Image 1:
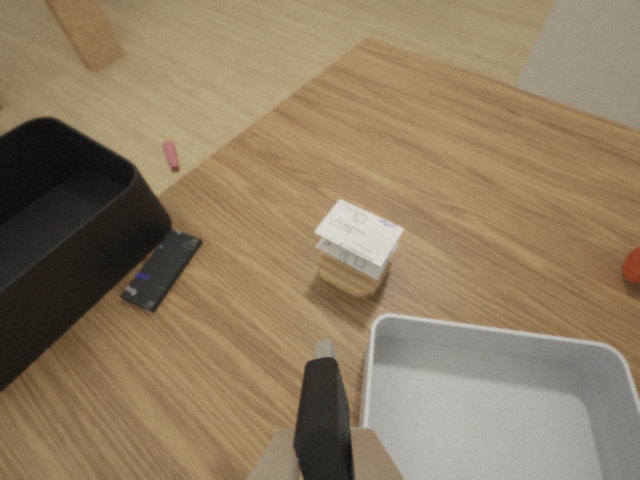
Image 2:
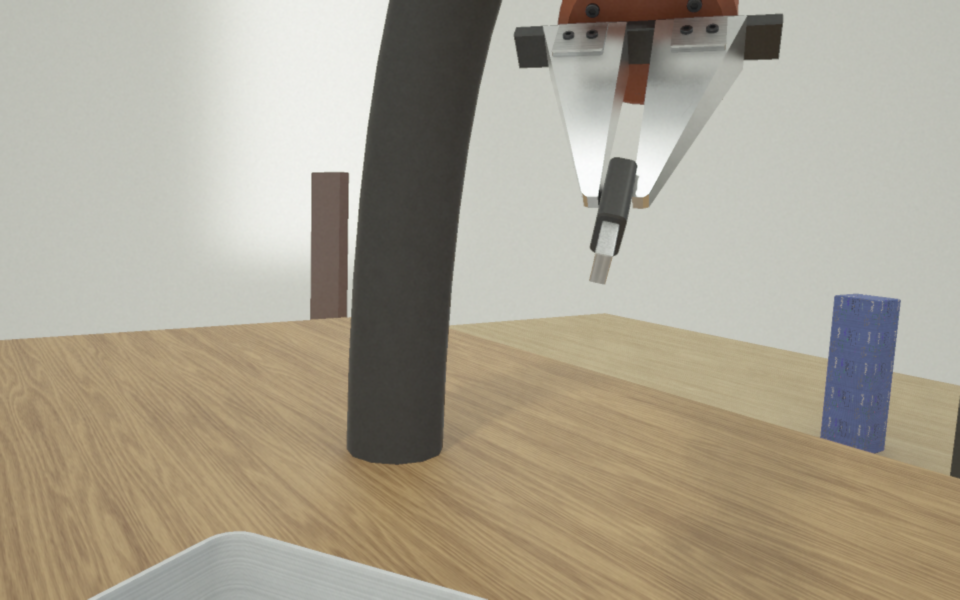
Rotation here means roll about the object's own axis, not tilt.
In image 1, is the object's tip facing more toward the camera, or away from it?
Away

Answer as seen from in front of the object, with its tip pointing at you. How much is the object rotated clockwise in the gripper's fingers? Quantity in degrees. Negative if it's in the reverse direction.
+14
